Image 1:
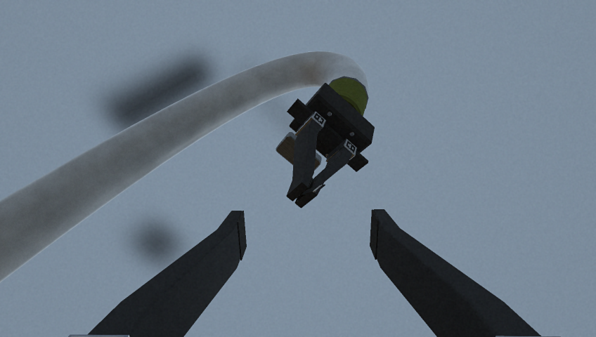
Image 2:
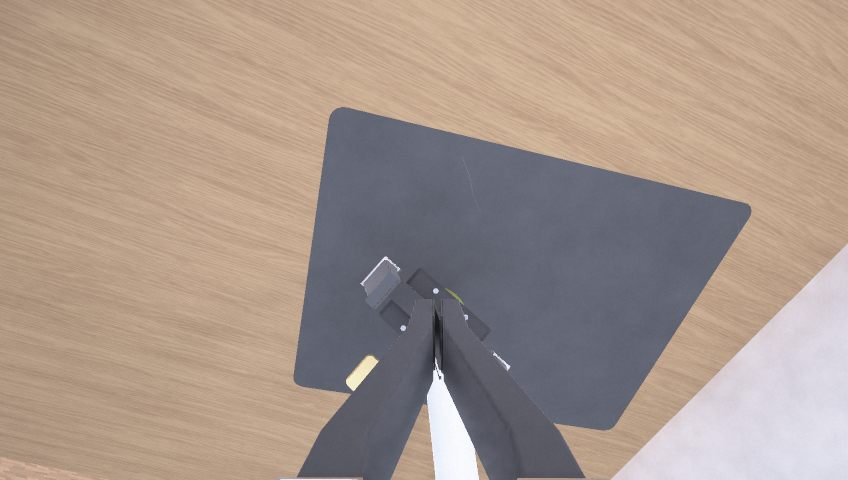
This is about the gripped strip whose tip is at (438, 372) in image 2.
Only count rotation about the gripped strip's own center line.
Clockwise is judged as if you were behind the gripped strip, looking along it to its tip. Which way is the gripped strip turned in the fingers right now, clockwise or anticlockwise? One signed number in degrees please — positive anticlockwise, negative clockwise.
+15.1
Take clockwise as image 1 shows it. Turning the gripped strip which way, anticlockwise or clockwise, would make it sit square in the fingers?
anticlockwise
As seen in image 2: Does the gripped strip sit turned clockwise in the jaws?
no
